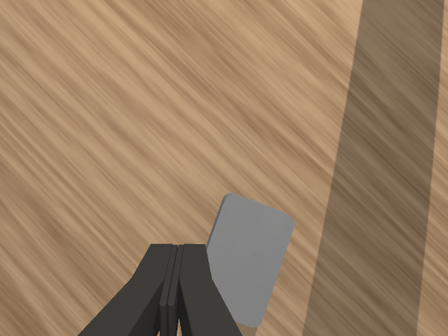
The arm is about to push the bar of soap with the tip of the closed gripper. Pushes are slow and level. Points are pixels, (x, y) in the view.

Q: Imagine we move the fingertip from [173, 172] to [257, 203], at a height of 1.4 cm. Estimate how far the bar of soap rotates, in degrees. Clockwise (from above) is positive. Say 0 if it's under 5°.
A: 32
